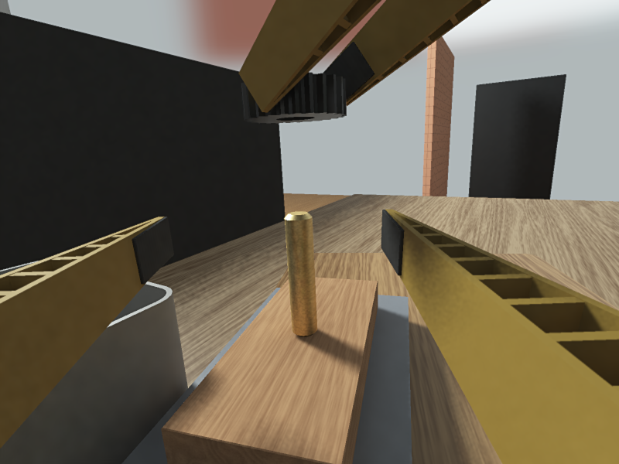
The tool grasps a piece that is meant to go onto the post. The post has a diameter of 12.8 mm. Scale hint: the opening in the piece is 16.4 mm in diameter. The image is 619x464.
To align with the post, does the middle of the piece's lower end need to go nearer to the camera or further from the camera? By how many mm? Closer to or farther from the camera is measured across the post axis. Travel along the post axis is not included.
Can't tell exactly from this view: probably between 5.0 mm nearer and 6.0 mm further. I'd look again from closer, or from another side.
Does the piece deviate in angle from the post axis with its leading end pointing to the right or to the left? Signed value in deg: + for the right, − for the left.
0
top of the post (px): (298, 213)
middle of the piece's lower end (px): (295, 118)
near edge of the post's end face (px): (298, 215)
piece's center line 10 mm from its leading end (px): (294, 93)
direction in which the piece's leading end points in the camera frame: [0.05, 0.97, 0.24]
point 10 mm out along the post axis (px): (296, 191)
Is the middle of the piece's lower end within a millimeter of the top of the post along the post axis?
no
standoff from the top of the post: 41.0 mm
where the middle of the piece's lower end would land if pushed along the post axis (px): (300, 213)
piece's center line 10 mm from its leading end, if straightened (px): (294, 93)
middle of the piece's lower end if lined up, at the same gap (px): (292, 118)
